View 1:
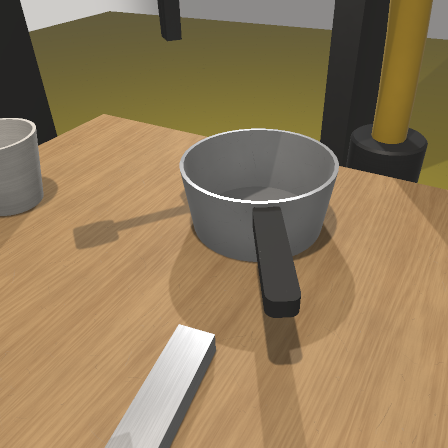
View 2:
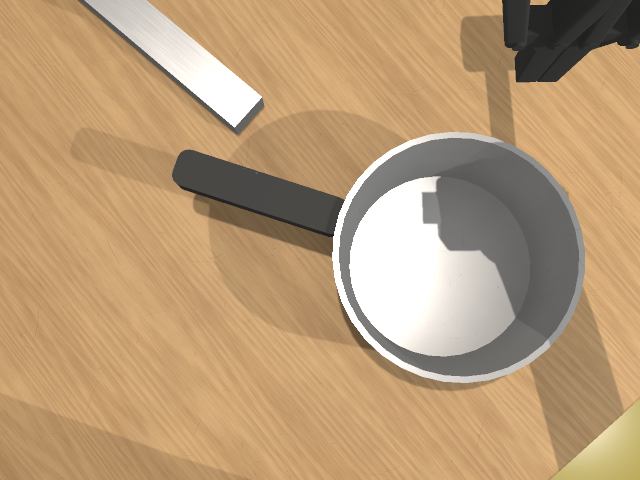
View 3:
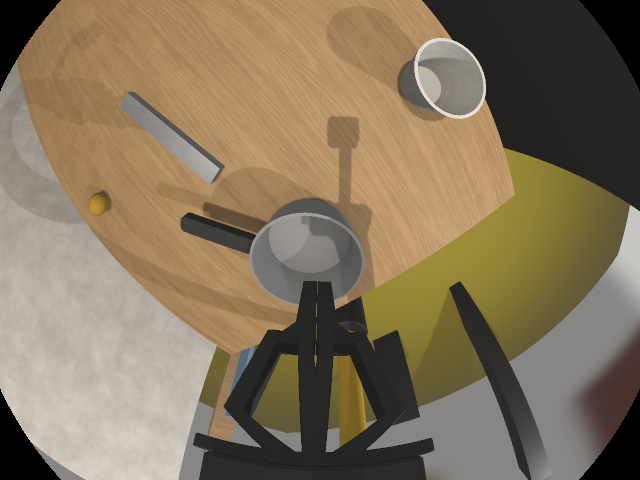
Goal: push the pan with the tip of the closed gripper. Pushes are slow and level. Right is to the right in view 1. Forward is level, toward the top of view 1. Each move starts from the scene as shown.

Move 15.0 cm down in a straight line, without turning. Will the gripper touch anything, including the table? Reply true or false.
true

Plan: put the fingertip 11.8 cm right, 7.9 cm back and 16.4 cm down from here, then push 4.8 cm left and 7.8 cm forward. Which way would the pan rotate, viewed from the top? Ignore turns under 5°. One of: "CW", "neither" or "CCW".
neither
